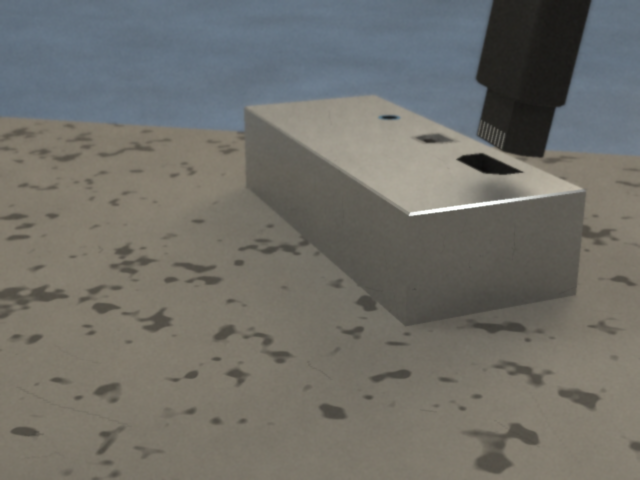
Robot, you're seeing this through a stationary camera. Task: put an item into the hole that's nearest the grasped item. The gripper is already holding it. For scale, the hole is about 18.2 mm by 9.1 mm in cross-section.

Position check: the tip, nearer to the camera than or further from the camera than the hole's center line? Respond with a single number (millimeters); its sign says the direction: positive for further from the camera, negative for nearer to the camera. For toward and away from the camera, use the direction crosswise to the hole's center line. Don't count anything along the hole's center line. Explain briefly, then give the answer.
Tip at (505, 145), hole at (486, 164)
Gap along the axis ≈ 6.4 mm
Pushed straight in, it lands at (504, 172)
Its miss has a component of 7.5 px nearer to the camera
Scale that way ≈ 1.2 px/mm
Offset = 7.5 / 1.2 = 6.2 mm
Answer: -6.2

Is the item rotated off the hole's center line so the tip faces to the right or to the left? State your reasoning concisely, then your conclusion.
Tip at (505, 145)
30 mm back along its center line: (538, 10)
If it were straight, that would be at (515, 8)
The difference has a component of 23.2 px to the right
At about 4.79 px/mm, that's 23.2 / 4.79 = 4.8 mm
Its rear end leans asin(4.8 / 30) = 9° that way, so its tip points to the left
Answer: left

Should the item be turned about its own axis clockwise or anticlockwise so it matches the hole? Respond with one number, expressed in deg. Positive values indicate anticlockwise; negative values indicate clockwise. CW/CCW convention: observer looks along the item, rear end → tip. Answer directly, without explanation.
3
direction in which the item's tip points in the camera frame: [-0.17, 0.93, 0.33]
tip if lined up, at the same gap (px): (487, 137)
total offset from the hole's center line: 7.5 mm
